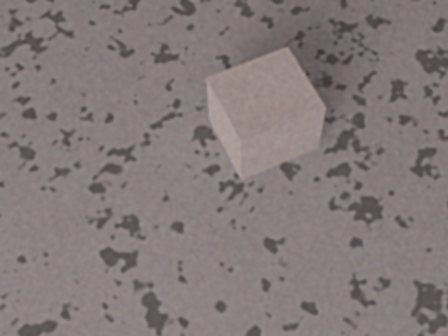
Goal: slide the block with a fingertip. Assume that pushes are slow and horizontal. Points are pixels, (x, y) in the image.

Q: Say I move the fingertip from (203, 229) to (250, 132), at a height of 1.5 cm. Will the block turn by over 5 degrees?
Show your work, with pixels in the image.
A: In the image, it goes mostly up.
The center of mass is at (264, 113). Projected to the push's height, it's at (264, 103).
The push's line passes through the center of mass.
Pushing up, through the center of mass, slides it with almost no turn.
Answer: No.
